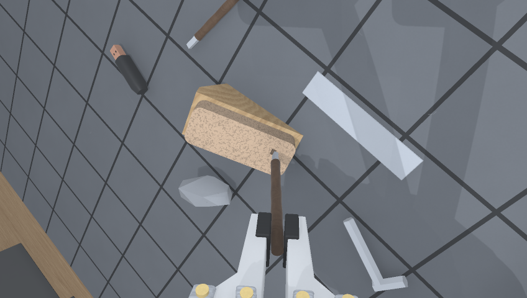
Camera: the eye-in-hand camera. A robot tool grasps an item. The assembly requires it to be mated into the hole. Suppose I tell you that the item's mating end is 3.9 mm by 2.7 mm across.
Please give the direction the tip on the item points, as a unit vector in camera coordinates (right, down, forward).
[0.02, -0.48, 0.88]
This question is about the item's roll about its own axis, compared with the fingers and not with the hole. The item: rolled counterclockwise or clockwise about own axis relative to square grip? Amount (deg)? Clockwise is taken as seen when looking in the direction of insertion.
Can't tell exactly from this view: probably between 56 deg clockwise and 12 deg clockwise. A closer look or another angle would help.
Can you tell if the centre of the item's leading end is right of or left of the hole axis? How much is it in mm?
right, 1.3 mm
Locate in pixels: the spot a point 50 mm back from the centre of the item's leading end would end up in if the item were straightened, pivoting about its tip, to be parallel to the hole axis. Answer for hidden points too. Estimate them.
(273, 202)
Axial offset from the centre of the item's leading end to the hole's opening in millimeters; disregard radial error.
0.2 mm
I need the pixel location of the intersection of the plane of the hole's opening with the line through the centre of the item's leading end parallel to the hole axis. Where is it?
(275, 153)
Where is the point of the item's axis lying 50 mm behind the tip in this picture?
(276, 201)
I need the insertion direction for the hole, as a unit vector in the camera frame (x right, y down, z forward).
[0.05, -0.49, 0.87]
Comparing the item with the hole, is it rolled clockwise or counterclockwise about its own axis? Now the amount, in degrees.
Unclear from this view: somewhere between 30 deg clockwise and 15 deg counterclockwise. I'd look again from closer, or from another side.
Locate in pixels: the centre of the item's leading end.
(275, 154)
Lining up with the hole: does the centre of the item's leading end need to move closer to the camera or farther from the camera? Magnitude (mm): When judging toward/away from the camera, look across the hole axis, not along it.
closer, 1.1 mm
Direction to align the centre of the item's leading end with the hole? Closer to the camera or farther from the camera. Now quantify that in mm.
closer, 1.1 mm
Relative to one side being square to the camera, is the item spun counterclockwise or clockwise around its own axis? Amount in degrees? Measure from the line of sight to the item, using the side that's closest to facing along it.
Can't tell exactly from this view: probably between 38 deg clockwise and 7 deg counterclockwise. A closer look or another angle would help.
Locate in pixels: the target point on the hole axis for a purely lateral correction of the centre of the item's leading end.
(273, 152)
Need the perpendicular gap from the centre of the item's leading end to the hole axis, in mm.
1.7 mm
